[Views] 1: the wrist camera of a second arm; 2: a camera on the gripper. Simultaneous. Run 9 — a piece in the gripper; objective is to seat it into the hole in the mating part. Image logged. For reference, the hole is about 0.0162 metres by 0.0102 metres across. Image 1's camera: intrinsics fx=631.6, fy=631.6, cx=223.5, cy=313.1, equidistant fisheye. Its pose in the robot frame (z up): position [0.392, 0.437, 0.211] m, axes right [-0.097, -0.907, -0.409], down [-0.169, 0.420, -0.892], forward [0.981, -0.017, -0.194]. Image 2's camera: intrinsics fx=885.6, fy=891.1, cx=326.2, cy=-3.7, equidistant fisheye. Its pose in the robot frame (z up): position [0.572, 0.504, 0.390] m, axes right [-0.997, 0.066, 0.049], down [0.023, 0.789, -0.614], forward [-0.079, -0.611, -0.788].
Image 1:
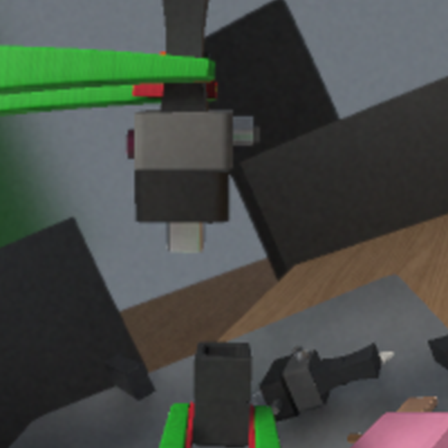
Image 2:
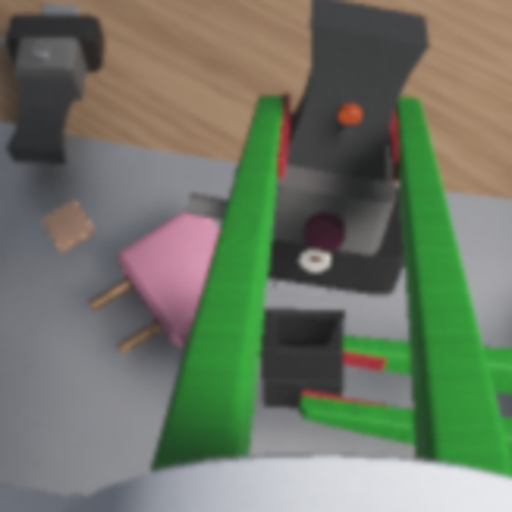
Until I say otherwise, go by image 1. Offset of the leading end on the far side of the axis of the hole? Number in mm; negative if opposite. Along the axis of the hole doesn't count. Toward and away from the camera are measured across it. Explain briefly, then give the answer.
Image 1: leading end at (186, 246), hole at (223, 349)
Image 2: leading end at (301, 280), hole at (303, 329)
Let g be the gap along the axis, d the offset away from image 1's camera, and s the offset to the right in image 1
s ≈ -10.9 mm
In image 1 it looks 27.7 mm out along the axis: 0.98 g + 0.21 d + 0.01 s = 27.7
In image 2 it looks -0.2 mm across the axis (right is positive): -1.0 d + 0.02 s = -0.2
Solving: g = 28.4 mm, d = 0.0 mm
Answer: 0.0

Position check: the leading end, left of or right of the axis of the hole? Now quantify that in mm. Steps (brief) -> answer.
Leading end at (186, 246), hole at (223, 349)
Gap along the axis ≈ 28.4 mm
Pushed straight in, it lands at (184, 348)
Its miss has a component of 39.2 px left
Scale that way ≈ 3.59 px/mm
Offset = 39.2 / 3.59 = 10.9 mm
Answer: left, 10.9 mm

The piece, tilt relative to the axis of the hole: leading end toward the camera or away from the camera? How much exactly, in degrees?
away, 11°
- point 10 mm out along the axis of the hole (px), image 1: (224, 314)
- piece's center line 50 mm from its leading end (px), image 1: (185, 60)
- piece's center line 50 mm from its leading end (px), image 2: (348, 102)
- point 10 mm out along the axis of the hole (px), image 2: (302, 302)
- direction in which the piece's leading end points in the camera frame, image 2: [-0.20, 0.87, 0.45]
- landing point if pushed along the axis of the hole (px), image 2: (302, 361)

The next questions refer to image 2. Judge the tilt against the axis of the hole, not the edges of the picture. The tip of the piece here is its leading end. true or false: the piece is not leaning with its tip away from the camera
false

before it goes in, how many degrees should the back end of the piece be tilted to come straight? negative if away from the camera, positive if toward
-2°
